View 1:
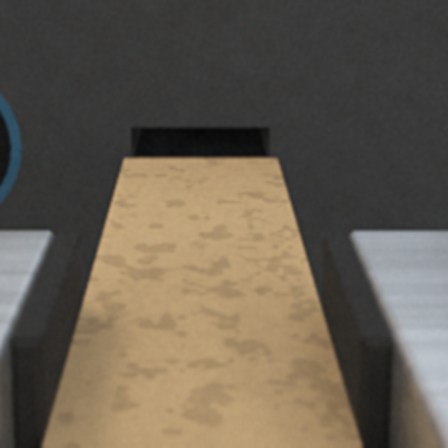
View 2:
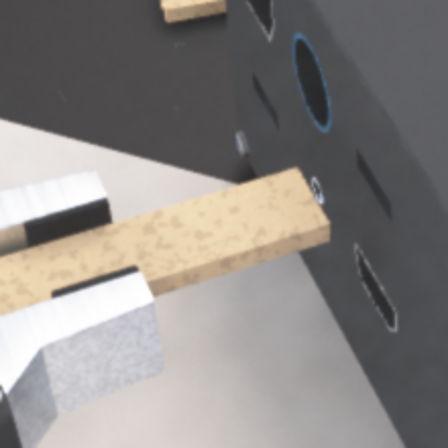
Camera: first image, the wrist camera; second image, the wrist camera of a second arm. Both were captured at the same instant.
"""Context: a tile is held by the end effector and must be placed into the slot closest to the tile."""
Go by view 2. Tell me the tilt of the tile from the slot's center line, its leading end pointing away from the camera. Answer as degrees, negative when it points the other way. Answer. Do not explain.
0
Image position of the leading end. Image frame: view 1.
[200, 177]
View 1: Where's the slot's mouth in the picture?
[200, 146]
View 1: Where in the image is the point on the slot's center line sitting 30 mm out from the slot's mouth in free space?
[199, 235]
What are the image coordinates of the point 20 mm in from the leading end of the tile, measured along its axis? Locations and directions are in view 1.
[201, 246]
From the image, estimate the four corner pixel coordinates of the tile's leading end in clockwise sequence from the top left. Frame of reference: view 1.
[124, 157], [276, 157], [276, 197], [125, 198]
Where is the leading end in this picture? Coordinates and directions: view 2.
[314, 203]
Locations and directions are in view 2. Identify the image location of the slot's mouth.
[373, 184]
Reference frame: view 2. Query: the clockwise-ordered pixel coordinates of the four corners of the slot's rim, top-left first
[356, 147], [391, 203], [391, 222], [357, 165]
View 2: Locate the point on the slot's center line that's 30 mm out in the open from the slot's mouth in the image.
[228, 229]
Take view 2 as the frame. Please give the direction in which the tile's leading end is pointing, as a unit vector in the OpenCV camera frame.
[0.90, -0.29, 0.32]
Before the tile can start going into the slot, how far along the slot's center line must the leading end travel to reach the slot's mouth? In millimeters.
12.5 mm
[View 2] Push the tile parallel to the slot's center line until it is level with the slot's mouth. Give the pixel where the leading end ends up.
[374, 184]
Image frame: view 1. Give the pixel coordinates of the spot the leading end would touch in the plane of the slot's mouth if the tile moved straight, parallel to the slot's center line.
[200, 147]
